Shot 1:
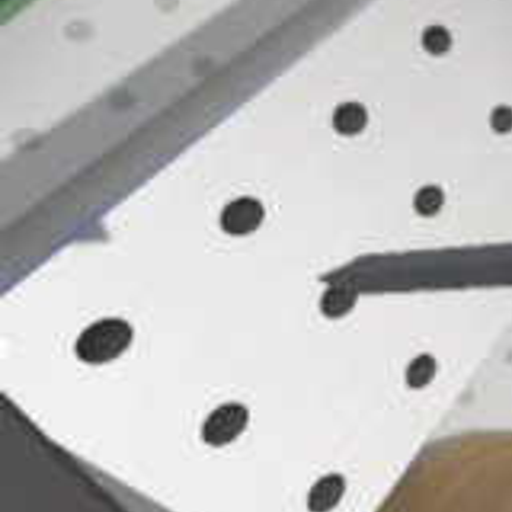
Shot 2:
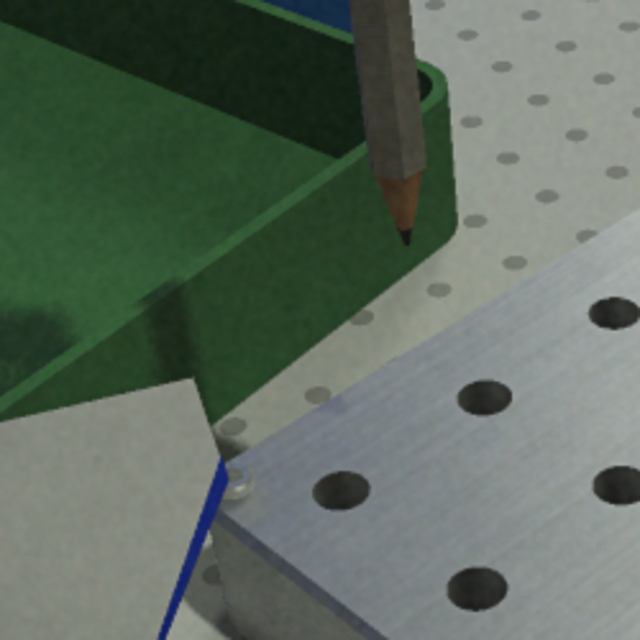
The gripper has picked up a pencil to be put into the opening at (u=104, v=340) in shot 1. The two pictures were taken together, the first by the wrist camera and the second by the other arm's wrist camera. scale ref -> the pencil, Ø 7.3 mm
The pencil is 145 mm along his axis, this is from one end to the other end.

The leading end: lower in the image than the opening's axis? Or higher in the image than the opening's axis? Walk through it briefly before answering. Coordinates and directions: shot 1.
Leading end at [317, 278], opening at [104, 340]
Gap along the axis ≈ 33.6 mm
Pushed straight in, it lands at [189, 280]
Its miss has a component of 63.8 px up in the image
Scale that way ≈ 6.36 px/mm
Offset = 63.8 / 6.36 = 10.0 mm
Answer: higher

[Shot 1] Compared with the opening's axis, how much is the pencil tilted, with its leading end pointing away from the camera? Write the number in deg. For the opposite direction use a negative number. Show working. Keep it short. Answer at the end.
Leading end at [317, 278]
30 mm back along its center line: [445, 269]
If it were straight, that would be at [449, 276]
The difference has a component of 4.4 px closer to the camera
At about 5.76 px/mm, that's 4.4 / 5.76 = 0.8 mm
Its back end leans asin(0.8 / 30) = 2° that way, so its leading end points farther from the camera
Answer: 2

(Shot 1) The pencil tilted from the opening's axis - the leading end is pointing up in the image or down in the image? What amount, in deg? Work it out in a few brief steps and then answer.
Leading end at [317, 278]
30 mm back along its center line: [445, 269]
If it were straight, that would be at [449, 276]
The difference has a component of 7.2 px up in the image
At about 6.75 px/mm, that's 7.2 / 6.75 = 1.1 mm
Its back end leans asin(1.1 / 30) = 2° that way, so its leading end points down in the image
Answer: down, 2°

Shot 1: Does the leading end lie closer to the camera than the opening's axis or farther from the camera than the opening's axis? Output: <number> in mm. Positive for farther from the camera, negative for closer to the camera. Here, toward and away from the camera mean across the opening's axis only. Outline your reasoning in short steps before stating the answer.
Shot 1: leading end at [317, 278], opening at [104, 340]
Shot 2: leading end at [407, 244], opening at [341, 490]
Let g be the gap along the axis, d the offset away from shot 1's camera, and s the offset downward in shot 1
s ≈ -10.0 mm
In shot 1 it looks 23.0 mm out along the axis: 0.45 g + 0.89 d + 0.05 s = 23.0
In shot 2 it looks 28.9 mm out along the axis: 0.74 g - 0.24 d - 0.63 s = 28.9
Solving: g = 33.6 mm, d = 9.4 mm
Answer: 9.4
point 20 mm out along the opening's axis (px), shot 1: [181, 342]
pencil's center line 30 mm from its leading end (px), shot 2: [380, 16]
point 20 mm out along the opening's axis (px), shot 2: [324, 373]
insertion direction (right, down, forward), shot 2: [0.03, 0.70, 0.71]
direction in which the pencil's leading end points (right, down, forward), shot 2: [0.05, 0.73, 0.69]
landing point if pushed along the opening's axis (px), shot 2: [427, 448]

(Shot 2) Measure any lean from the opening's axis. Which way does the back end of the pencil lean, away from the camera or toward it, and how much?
Away from the camera, 2 degrees.
